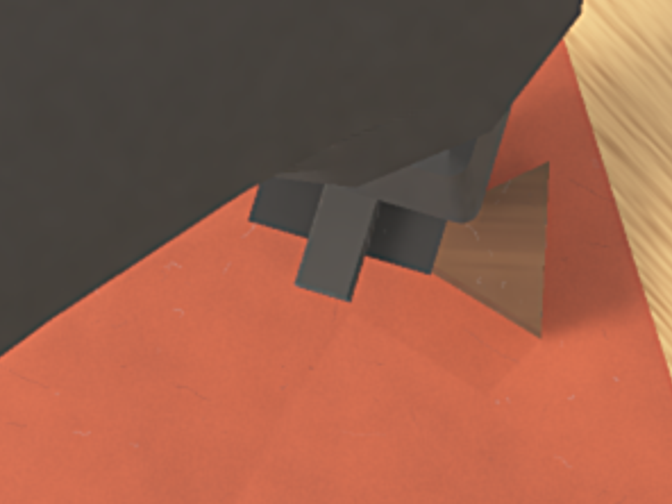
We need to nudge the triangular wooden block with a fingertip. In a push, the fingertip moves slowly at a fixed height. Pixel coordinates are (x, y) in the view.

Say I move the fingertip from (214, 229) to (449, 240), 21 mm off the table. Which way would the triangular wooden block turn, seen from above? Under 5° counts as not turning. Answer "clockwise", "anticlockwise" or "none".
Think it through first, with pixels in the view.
In the view, it goes mostly right.
The center of mass is at (494, 249). Projected to the push's height, it's at (493, 245).
The push's line passes through the center of mass.
Pushing right, through the center of mass, slides it with almost no turn.
Answer: none
